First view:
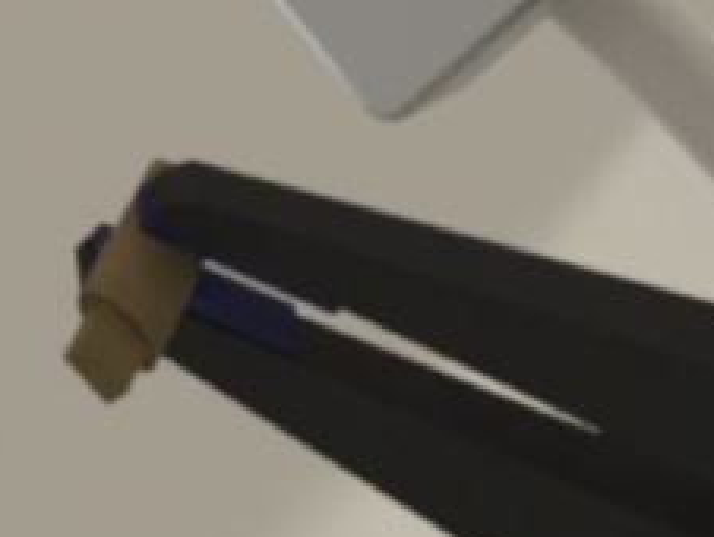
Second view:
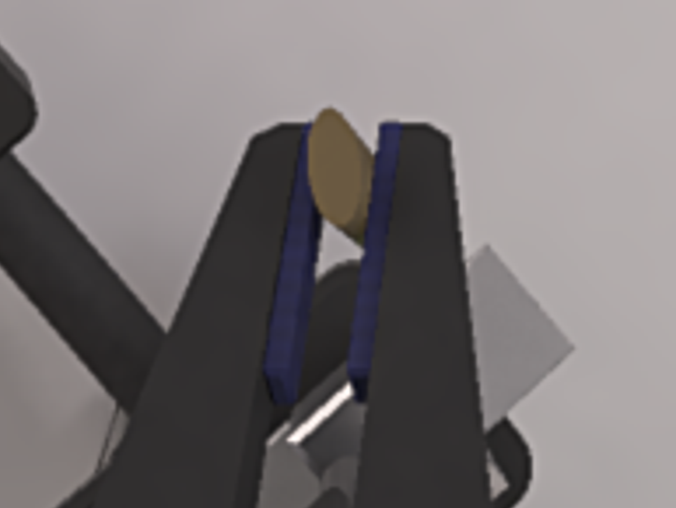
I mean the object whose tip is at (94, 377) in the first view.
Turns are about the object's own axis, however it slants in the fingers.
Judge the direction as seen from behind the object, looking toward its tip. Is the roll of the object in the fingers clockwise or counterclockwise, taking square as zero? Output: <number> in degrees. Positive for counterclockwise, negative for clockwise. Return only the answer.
+9.5
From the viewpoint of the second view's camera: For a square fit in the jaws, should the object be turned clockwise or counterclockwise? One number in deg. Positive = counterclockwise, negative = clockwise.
-9.5
